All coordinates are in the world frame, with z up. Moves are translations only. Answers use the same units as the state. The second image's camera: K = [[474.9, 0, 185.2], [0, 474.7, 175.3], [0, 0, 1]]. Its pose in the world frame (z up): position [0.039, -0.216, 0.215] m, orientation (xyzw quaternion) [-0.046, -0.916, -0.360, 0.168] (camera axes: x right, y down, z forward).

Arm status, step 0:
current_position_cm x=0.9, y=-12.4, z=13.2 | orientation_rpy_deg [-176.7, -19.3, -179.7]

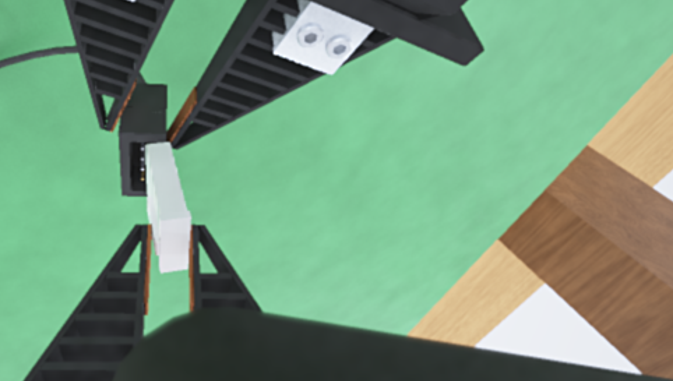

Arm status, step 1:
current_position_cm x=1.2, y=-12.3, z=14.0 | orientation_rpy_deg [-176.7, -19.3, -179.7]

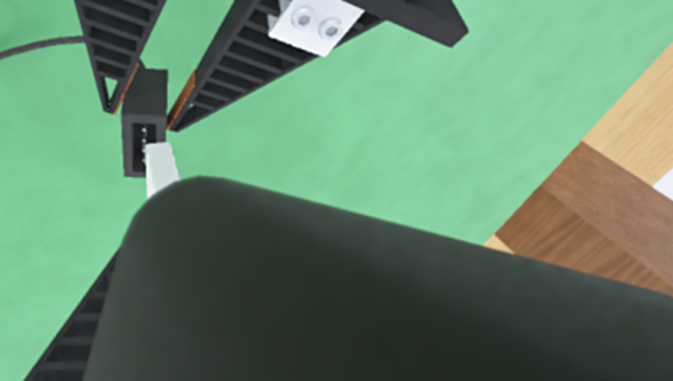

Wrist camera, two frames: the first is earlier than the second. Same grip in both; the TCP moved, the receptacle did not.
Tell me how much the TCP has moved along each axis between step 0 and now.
x=0.3, y=0.1, z=0.8
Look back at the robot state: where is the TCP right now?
x=1.2, y=-12.3, z=14.0
